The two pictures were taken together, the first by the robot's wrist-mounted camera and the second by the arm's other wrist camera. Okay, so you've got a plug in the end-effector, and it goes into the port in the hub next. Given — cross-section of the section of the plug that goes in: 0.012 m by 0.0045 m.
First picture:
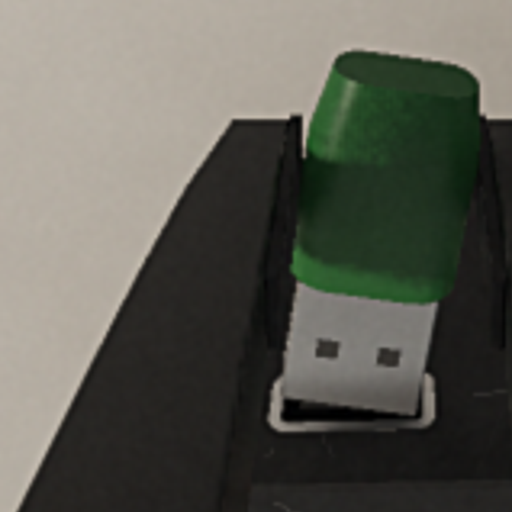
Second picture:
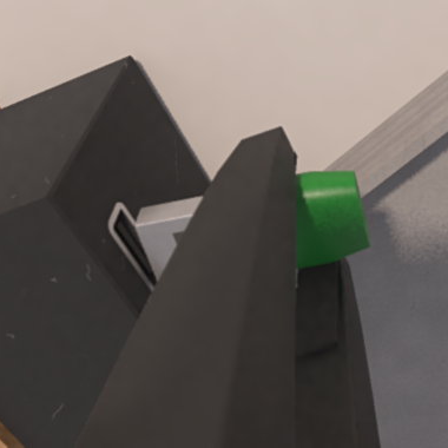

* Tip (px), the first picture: [348, 389]
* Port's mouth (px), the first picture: [352, 400]
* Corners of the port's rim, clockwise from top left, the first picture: [284, 381], [422, 378], [424, 420], [279, 423]
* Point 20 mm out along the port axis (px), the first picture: [344, 205]
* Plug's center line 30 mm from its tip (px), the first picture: [404, 87]
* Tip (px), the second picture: [150, 249]
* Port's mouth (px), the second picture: [138, 249]
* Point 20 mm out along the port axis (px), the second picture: [262, 204]
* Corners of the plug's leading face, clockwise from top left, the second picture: [140, 207], [166, 271], [161, 291], [133, 225]
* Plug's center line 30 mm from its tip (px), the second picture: [353, 211]
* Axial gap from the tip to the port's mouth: 2 mm
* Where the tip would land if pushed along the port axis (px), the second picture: [135, 255]
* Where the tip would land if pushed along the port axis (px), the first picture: [349, 412]
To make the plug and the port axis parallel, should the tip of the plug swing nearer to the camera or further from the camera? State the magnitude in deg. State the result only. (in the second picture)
Further, 6°
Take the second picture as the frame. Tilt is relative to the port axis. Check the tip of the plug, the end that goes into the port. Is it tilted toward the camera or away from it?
Toward the camera
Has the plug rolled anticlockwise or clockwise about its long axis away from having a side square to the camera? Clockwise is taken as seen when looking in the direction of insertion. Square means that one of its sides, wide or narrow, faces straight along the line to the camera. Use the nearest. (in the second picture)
Anticlockwise
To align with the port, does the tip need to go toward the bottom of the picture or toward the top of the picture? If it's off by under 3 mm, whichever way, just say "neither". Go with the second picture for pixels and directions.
neither
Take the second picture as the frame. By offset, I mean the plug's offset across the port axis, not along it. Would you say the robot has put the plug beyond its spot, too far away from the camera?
No
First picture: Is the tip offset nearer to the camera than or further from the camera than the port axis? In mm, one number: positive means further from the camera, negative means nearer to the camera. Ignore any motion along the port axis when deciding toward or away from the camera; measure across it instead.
-1
